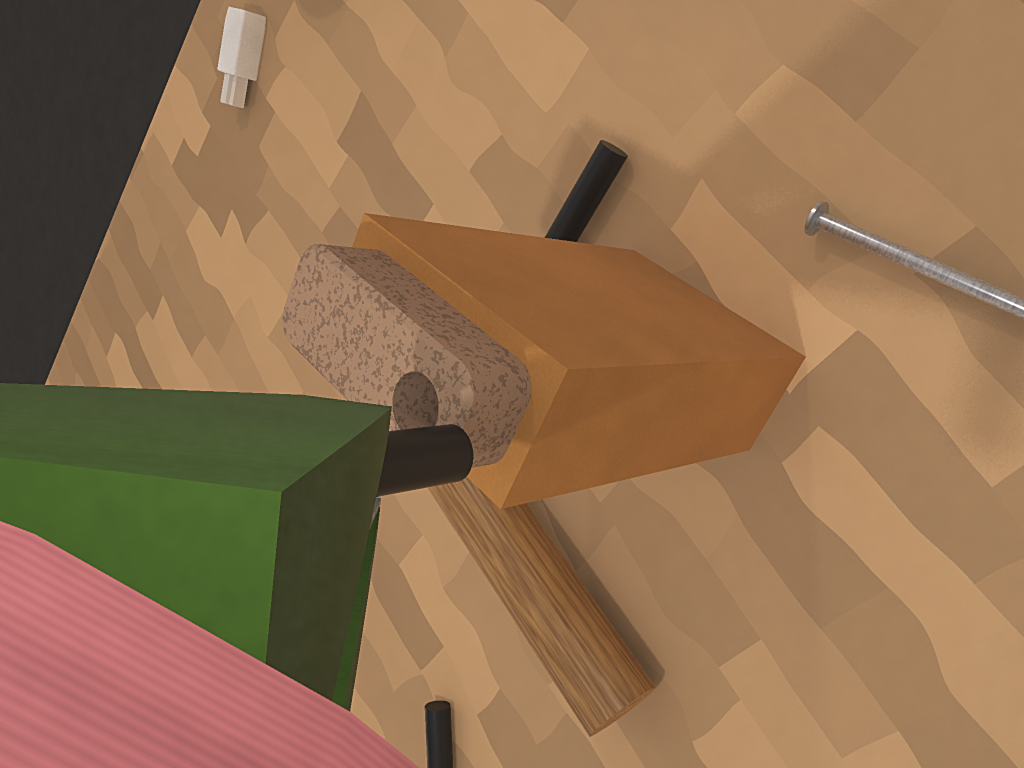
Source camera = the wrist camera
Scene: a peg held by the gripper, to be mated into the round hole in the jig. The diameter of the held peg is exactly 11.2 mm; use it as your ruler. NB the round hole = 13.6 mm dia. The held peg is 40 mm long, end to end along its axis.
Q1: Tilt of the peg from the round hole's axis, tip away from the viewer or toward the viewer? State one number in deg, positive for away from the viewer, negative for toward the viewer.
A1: -0.1
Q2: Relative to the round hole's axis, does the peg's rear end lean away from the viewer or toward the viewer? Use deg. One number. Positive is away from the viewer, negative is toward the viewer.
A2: 0.1
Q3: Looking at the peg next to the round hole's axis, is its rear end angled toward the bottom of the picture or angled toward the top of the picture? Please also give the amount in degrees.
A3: Up, 0.1°
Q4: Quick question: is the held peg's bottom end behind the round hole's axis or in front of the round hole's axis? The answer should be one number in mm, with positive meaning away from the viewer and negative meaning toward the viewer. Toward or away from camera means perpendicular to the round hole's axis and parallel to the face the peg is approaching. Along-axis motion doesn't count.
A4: -9.2
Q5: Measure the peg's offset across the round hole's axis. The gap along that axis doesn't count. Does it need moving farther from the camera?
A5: Yes.
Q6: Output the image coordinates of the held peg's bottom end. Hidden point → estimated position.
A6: [452, 453]
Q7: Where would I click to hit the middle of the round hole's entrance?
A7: [414, 405]
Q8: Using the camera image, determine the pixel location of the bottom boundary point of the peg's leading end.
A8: [455, 482]
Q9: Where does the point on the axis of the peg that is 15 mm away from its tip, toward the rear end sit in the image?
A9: [393, 462]
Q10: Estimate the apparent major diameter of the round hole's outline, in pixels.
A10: 68 px
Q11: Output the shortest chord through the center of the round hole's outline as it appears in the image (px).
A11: 46 px
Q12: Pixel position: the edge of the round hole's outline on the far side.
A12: [392, 408]
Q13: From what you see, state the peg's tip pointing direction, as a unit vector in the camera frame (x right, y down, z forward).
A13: [0.65, -0.04, 0.76]
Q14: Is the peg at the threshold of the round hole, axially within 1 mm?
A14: Yes
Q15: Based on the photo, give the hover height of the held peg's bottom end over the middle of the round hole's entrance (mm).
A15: 0.2 mm
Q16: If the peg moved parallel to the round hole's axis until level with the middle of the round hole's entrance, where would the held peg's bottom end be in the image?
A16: [452, 453]
